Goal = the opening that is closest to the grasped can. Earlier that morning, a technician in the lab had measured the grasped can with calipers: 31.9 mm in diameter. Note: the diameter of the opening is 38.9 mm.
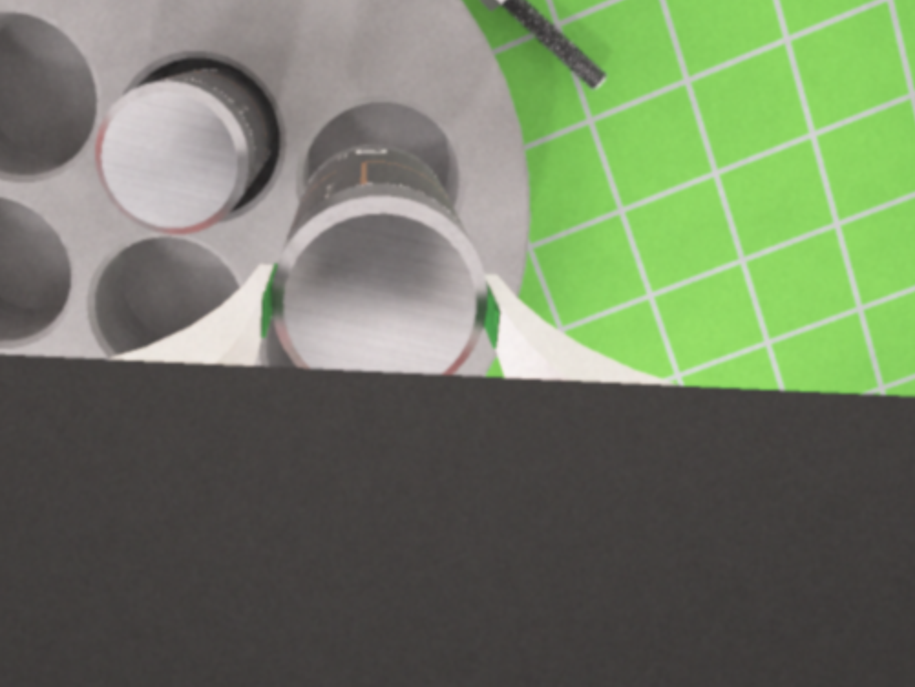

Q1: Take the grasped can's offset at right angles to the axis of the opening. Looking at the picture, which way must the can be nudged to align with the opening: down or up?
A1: Up
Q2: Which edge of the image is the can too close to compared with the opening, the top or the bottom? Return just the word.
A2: bottom
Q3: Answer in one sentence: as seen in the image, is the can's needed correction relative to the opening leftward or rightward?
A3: Its needed correction is rightward.
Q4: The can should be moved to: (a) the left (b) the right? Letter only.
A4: b
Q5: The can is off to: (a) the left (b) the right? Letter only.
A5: a
